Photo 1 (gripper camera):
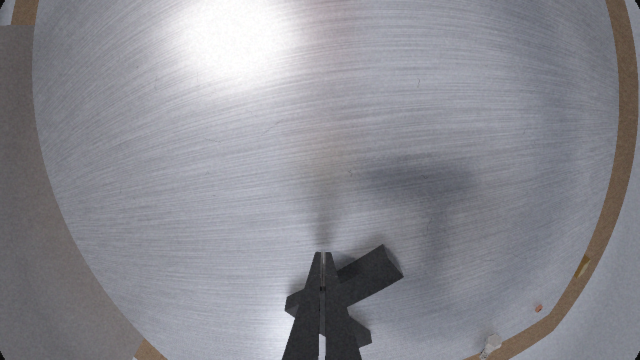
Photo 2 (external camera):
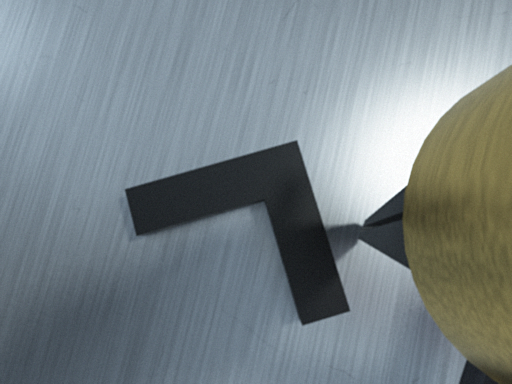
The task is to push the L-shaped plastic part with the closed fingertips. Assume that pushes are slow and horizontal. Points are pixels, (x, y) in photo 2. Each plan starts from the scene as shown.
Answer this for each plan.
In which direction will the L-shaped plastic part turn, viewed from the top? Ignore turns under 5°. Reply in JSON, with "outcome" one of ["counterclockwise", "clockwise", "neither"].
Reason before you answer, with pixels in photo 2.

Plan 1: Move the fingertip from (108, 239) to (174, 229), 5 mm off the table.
Center of mass: (254, 215)
Looking along the push, its line passes 1 mm right of the center of mass.
That leaves almost no lever to turn it.
Answer: {"outcome": "neither"}

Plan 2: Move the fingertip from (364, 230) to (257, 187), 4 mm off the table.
Center of mass: (254, 215)
Looking along the push, its line passes 15 mm right of the center of mass.
Pushing on the right turns it counterclockwise.
Answer: {"outcome": "counterclockwise"}

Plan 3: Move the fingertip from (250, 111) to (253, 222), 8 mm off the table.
Center of mass: (254, 215)
Looking along the push, its line passes 1 mm right of the center of mass.
That leaves almost no lever to turn it.
Answer: {"outcome": "neither"}

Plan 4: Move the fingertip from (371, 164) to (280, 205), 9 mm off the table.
Center of mass: (254, 215)
Looking along the push, its line passes 1 mm left of the center of mass.
That leaves almost no lever to turn it.
Answer: {"outcome": "neither"}
